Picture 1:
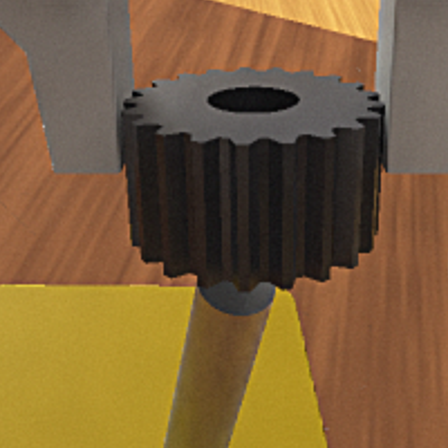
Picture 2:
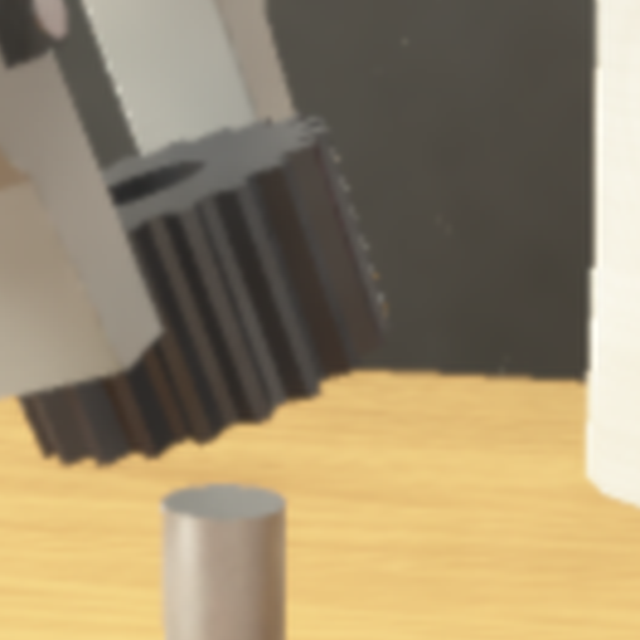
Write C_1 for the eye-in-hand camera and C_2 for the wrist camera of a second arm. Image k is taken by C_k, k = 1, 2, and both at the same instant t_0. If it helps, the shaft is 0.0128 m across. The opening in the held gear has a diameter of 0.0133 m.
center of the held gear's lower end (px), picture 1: (254,225)
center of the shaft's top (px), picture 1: (236,283)
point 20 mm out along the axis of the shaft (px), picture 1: (259,192)
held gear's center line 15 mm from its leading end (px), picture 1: (253,132)
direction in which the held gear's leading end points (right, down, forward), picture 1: [0.00, 0.94, 0.34]
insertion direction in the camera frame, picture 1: [-0.19, 0.79, 0.59]
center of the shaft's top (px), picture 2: (224,501)
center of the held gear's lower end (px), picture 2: (214,380)
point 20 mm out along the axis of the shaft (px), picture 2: (222,303)
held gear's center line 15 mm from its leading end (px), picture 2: (159,237)
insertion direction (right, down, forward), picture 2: [-0.04, 0.93, 0.35]
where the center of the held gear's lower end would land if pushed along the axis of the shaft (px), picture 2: (215,498)
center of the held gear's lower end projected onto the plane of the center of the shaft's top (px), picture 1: (240,278)

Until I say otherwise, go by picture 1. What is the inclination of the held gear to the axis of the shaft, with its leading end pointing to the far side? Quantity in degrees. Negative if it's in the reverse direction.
-16

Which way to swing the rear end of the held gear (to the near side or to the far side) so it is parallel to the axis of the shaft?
near side

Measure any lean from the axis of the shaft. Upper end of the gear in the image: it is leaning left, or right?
left

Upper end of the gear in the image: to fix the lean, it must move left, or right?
right

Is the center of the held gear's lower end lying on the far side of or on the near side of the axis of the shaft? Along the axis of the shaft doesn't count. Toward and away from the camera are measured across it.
far side

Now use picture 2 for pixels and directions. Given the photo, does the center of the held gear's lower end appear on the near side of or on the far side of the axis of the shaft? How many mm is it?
1 mm to the far side

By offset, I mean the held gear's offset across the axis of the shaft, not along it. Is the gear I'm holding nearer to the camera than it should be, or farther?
It's farther than it should be.
